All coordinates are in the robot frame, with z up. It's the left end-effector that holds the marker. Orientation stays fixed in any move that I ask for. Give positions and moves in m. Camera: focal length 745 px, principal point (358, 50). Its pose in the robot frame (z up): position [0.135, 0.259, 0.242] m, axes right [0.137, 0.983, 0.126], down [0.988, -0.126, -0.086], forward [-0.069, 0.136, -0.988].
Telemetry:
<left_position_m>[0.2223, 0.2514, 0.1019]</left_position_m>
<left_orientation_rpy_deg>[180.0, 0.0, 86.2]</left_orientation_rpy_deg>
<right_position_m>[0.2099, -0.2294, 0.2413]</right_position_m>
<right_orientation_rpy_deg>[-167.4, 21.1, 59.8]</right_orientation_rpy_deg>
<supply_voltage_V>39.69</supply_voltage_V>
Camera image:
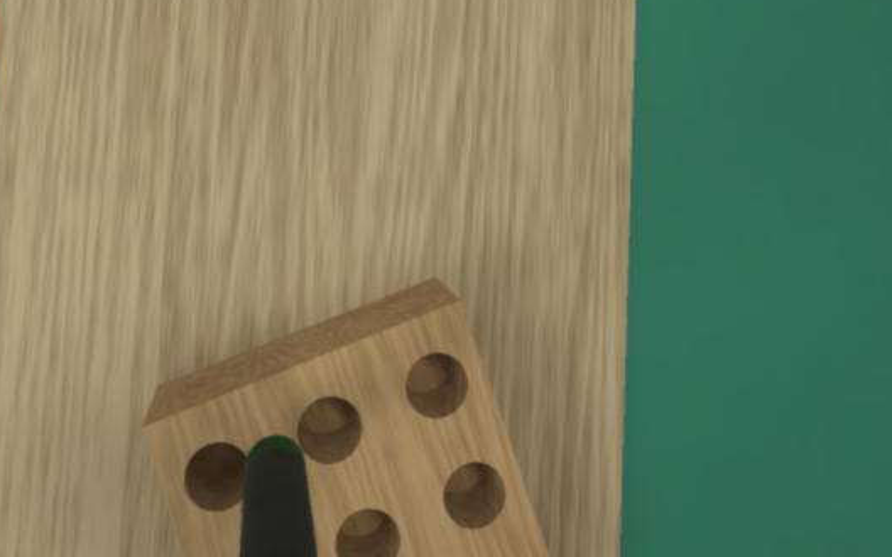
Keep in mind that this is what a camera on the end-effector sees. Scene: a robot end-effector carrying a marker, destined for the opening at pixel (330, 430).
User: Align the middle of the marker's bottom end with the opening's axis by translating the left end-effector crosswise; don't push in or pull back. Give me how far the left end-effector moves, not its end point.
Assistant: [-0.0012, 0.0154, 0.0000]

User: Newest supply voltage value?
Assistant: 39.69 V
